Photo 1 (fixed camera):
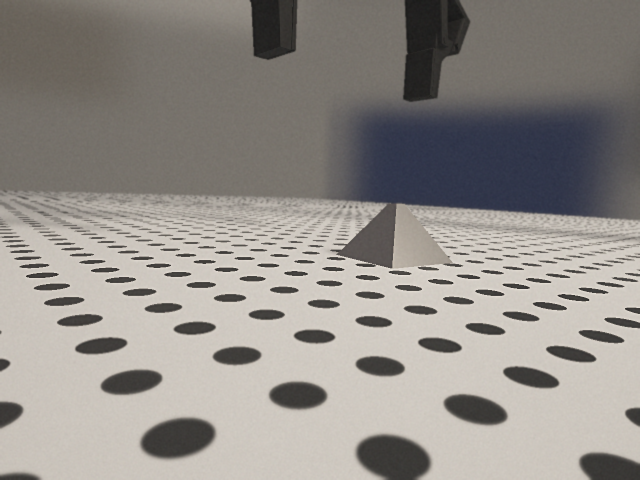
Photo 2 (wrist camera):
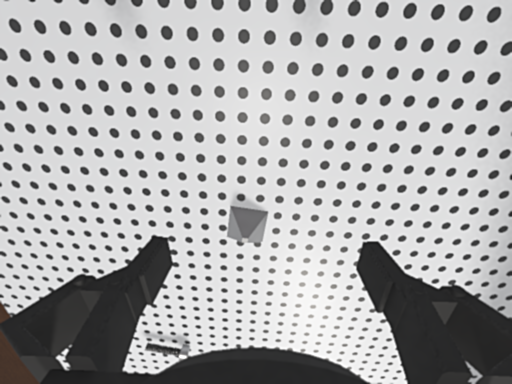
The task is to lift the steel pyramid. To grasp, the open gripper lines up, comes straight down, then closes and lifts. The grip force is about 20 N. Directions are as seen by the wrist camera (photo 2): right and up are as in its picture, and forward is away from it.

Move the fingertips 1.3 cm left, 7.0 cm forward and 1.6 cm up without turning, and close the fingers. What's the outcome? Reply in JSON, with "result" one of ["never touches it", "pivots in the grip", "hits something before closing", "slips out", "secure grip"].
{"result": "never touches it"}

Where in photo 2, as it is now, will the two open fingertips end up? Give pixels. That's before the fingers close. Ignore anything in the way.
(186, 210) and (305, 212)

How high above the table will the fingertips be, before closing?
1.7 cm

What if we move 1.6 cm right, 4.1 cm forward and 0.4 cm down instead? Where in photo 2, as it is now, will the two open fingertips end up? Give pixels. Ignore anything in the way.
(214, 241) and (355, 245)

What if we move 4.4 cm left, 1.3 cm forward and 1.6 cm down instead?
(105, 272) and (272, 277)

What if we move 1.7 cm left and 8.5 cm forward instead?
(186, 226) and (296, 228)

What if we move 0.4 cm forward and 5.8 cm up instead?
(173, 146) and (355, 147)

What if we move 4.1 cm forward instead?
(192, 236) and (332, 239)

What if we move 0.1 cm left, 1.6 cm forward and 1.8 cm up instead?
(179, 215) and (345, 218)

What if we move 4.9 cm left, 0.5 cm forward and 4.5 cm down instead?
(88, 327) and (266, 333)
